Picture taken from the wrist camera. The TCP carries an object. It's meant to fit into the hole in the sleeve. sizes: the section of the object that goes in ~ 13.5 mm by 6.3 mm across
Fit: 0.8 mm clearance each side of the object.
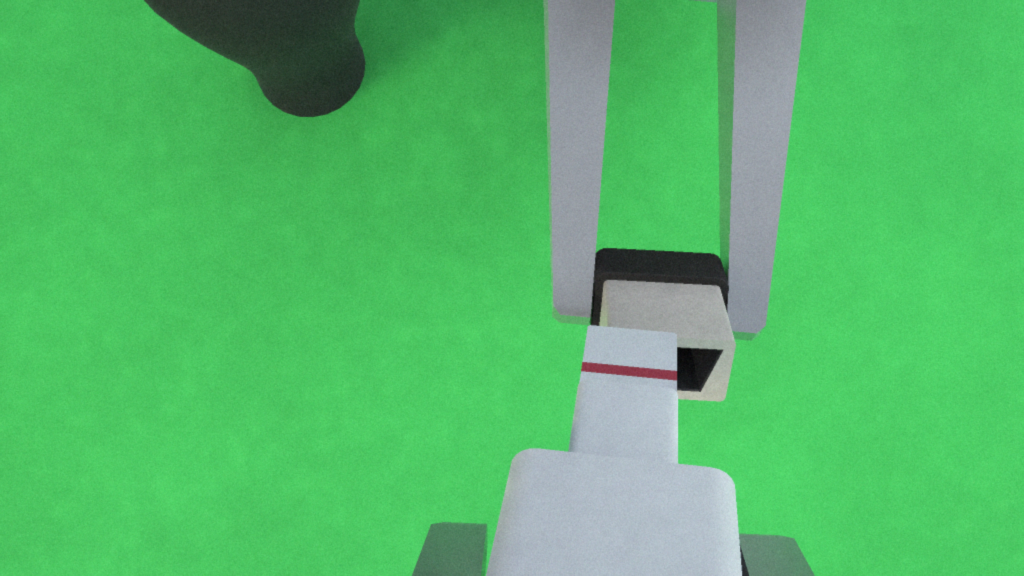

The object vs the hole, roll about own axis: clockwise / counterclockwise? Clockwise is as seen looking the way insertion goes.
Counterclockwise
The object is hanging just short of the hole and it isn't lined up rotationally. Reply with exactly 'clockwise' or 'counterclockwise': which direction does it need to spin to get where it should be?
clockwise
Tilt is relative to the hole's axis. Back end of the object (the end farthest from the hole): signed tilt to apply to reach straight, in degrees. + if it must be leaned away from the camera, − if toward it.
2°
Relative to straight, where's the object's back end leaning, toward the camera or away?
It's leaning toward the camera.
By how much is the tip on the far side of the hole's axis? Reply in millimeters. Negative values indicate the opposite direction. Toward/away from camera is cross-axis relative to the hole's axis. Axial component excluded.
-6.0
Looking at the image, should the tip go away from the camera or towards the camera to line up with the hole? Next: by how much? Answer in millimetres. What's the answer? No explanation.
6.0 mm away
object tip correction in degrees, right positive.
-6
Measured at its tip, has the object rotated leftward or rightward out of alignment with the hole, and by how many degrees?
Rightward, 6°
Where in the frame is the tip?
(630, 345)
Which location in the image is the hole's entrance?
(667, 368)
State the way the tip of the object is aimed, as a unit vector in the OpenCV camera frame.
[0.15, -0.51, 0.85]
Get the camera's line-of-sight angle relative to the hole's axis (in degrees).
37
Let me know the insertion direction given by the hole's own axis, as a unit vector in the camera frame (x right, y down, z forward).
[0.05, -0.52, 0.85]
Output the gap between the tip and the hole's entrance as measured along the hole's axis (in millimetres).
0.8
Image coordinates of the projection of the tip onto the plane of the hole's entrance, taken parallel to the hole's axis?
(630, 341)
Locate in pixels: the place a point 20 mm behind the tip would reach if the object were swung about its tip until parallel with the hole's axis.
(640, 429)
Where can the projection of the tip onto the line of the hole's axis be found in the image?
(668, 371)
